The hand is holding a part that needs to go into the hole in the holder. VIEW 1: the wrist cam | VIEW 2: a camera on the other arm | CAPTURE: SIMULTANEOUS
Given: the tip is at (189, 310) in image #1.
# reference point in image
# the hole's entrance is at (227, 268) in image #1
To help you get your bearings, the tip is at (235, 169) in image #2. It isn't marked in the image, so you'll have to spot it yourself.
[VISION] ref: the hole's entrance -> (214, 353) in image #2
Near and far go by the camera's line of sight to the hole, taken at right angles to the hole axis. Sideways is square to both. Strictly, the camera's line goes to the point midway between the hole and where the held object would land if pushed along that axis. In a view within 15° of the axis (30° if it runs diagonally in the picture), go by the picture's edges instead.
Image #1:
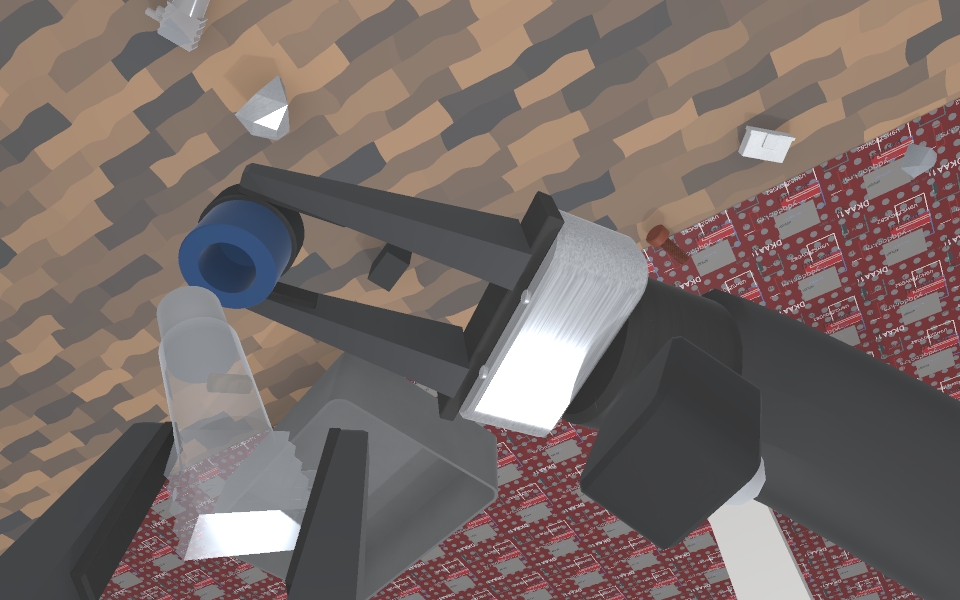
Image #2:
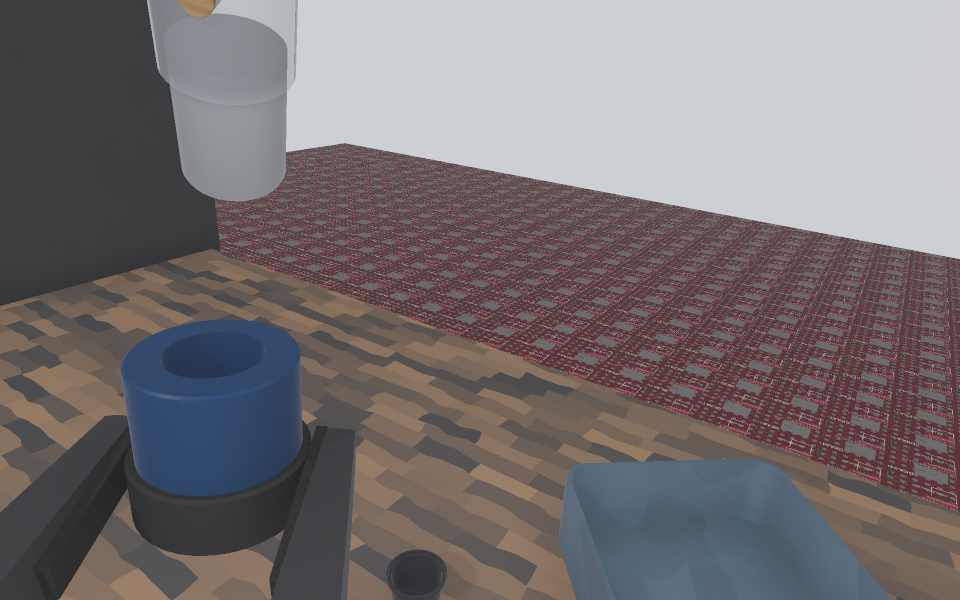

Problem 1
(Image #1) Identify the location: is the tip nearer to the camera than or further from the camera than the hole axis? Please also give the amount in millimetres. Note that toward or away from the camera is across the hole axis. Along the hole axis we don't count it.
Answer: Nearer, 5 mm
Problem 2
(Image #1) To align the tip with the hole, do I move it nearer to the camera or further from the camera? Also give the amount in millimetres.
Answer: Further, 5 mm
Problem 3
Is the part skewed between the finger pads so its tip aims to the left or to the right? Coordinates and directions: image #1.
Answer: Left
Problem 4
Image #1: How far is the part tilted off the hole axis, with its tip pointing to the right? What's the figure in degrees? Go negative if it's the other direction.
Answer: -23
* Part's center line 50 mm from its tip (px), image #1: (227, 445)
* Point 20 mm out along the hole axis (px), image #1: (201, 303)
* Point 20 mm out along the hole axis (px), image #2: (204, 239)
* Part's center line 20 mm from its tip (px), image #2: (227, 45)
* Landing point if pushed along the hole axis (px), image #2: (246, 356)
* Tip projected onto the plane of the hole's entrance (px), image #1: (232, 253)
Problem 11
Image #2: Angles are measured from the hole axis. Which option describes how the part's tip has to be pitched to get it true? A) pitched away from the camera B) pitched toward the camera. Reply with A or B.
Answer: B
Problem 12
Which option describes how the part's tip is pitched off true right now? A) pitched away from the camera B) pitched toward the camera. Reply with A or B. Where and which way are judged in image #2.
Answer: A
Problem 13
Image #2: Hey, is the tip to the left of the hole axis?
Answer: No
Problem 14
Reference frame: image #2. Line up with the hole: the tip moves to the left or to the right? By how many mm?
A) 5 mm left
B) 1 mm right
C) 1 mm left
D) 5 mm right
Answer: A
